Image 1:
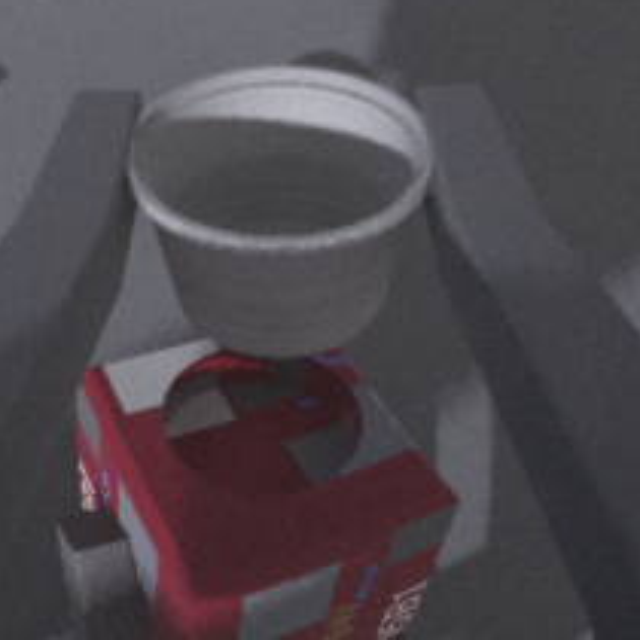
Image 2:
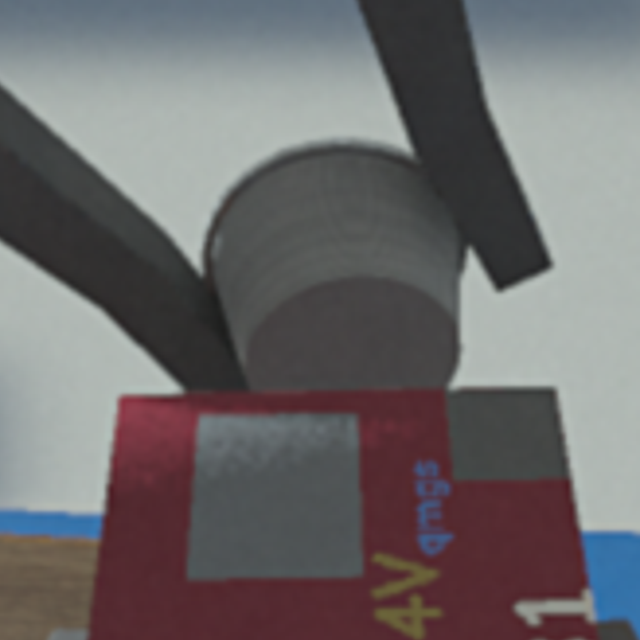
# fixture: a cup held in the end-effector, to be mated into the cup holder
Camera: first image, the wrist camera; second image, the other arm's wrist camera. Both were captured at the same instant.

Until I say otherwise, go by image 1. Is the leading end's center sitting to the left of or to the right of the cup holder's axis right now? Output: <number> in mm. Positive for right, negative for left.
0.0
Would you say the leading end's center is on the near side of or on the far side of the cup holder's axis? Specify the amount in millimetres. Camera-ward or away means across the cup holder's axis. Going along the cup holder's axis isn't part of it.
far side, 0.6 mm
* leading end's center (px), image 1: (281, 283)
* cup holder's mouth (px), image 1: (262, 416)
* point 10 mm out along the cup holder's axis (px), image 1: (268, 374)
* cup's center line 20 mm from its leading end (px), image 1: (279, 167)
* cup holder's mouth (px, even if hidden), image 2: (356, 535)
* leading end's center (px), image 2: (353, 361)
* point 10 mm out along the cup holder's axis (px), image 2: (354, 468)
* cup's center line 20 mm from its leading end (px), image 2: (337, 266)
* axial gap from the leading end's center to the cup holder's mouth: 28.6 mm
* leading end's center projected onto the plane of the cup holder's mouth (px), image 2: (359, 538)
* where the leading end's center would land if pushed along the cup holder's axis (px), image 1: (263, 413)
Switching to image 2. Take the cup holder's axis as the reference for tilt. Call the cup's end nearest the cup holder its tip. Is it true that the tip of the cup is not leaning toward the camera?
No
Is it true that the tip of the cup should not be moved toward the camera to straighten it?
Yes
